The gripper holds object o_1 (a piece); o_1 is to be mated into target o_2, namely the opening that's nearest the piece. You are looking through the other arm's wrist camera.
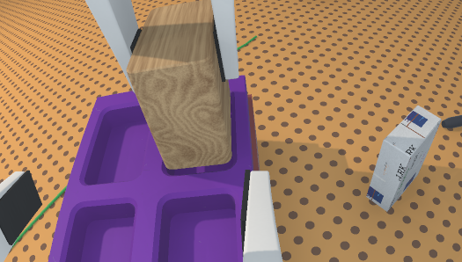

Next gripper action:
It's lined up and straight, so push it straight in.

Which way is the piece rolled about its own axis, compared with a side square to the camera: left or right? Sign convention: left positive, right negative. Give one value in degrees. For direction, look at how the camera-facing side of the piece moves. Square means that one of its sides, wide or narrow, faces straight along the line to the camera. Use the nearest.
13.1
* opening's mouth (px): (200, 127)
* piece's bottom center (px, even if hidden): (200, 125)
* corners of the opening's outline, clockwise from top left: (175, 97), (231, 90), (233, 166), (164, 174)
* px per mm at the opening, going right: 1.9
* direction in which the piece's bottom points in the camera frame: [0.06, 0.61, 0.79]
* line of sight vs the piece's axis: 47.5 deg
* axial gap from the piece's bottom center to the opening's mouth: 1.2 mm
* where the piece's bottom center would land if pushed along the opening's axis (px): (200, 127)
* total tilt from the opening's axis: 0.2 deg
